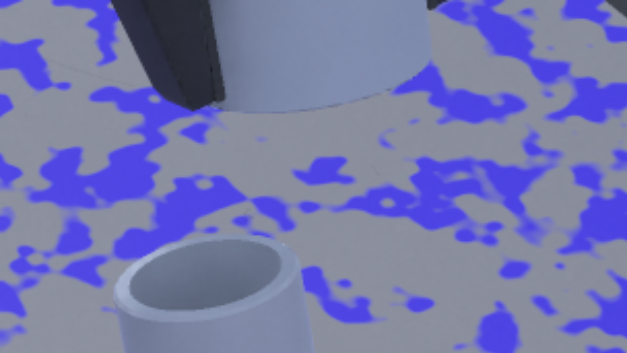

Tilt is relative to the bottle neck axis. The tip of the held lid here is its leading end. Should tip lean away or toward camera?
away

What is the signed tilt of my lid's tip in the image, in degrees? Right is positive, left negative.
-2°

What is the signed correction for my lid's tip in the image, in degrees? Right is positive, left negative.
2°

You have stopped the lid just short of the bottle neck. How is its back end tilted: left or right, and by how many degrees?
Right, 2°

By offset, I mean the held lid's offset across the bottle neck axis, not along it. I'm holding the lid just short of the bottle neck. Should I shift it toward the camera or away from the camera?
I should shift it toward the camera.

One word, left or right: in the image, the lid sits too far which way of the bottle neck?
right

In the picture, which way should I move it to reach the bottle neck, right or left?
left

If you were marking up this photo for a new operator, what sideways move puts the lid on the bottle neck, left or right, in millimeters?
Left, 12.8 mm
